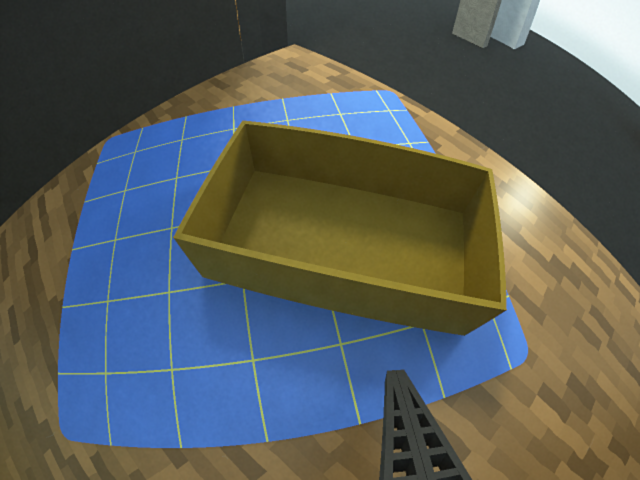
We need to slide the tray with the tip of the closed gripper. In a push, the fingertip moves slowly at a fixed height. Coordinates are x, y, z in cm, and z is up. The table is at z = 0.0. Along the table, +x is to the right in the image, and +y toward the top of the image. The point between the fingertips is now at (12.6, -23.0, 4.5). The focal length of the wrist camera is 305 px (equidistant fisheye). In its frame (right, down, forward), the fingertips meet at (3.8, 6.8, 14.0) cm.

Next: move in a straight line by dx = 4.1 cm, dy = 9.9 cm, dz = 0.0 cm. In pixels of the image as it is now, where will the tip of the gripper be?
(438, 215)

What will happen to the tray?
It slides, and turns counterclockwise by about 30° (seen from above).

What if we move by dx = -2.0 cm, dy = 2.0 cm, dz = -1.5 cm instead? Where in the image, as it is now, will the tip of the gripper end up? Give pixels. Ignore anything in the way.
(350, 344)
